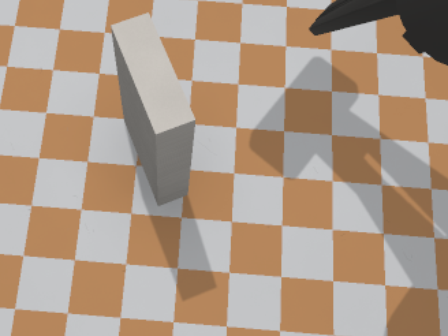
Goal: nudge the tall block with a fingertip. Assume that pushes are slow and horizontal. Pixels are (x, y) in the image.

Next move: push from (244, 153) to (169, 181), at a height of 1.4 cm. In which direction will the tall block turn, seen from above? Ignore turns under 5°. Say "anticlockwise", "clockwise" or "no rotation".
clockwise
